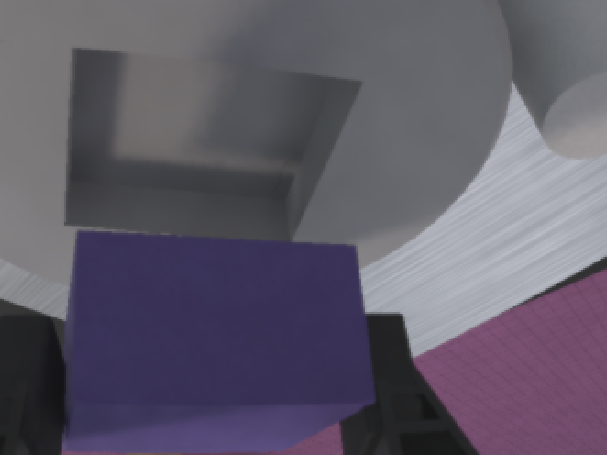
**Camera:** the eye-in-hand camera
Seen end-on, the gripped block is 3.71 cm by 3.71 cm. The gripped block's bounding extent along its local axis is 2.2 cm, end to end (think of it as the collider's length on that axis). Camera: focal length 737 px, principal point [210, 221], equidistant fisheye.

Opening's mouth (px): [197, 160]
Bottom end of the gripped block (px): [193, 289]
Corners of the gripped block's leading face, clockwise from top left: [76, 228], [355, 244], [275, 330], [65, 324]

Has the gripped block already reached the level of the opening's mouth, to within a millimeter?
No
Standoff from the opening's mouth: 16.6 mm
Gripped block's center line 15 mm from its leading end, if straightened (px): [195, 381]
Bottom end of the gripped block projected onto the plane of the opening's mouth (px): [192, 202]
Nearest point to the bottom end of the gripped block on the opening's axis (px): [199, 250]

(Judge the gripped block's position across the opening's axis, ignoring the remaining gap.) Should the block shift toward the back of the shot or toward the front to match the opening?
Toward the front

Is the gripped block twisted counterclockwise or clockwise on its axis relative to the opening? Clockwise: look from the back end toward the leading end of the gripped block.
Clockwise

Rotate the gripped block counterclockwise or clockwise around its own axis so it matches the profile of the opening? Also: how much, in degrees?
2° counterclockwise

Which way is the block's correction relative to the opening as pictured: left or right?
Right

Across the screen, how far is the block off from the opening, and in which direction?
0.9 mm to the left

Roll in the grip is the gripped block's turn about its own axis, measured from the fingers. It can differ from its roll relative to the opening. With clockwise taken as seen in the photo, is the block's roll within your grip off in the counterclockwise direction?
No

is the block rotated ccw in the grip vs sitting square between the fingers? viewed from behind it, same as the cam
no

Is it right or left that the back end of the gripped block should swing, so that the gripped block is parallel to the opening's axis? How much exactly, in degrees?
1° left

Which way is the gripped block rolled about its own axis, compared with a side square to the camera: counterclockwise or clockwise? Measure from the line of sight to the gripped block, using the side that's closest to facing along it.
Clockwise

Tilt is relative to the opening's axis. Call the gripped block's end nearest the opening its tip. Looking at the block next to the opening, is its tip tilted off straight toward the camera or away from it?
Its tip is tilted off toward the camera.

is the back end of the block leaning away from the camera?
yes
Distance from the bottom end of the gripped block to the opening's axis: 10.4 mm
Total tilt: 10°
